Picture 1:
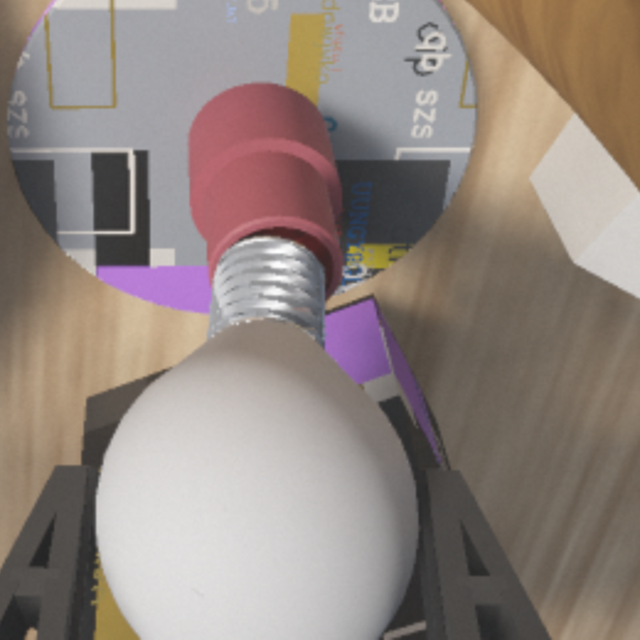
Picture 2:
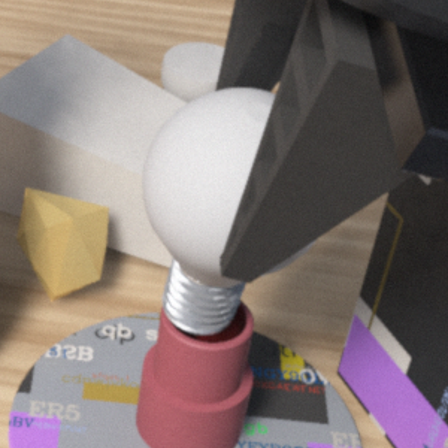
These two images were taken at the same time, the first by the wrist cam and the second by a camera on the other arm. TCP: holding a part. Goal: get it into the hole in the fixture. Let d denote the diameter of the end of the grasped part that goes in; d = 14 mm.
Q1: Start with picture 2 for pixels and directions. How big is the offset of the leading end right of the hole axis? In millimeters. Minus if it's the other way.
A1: -2.1
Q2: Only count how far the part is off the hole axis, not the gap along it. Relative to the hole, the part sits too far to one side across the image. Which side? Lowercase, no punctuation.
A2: left
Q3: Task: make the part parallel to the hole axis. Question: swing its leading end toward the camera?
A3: yes
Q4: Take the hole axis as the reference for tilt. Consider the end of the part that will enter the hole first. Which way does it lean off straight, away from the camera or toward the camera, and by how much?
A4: Away from the camera, 7°
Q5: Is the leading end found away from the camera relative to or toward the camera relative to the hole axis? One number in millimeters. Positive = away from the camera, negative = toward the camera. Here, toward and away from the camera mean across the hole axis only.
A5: -1.5
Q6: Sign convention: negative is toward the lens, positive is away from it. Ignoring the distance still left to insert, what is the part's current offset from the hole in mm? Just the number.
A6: -1.5
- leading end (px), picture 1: (269, 274)
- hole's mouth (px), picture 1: (276, 272)
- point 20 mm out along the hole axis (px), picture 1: (293, 391)
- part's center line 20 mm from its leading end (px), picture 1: (261, 406)
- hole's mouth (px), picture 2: (207, 315)
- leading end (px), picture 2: (197, 307)
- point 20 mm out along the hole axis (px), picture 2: (222, 233)
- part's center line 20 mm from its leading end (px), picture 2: (221, 234)
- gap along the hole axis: 3.0 mm
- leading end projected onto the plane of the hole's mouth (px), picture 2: (195, 319)
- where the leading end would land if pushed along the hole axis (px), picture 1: (267, 258)
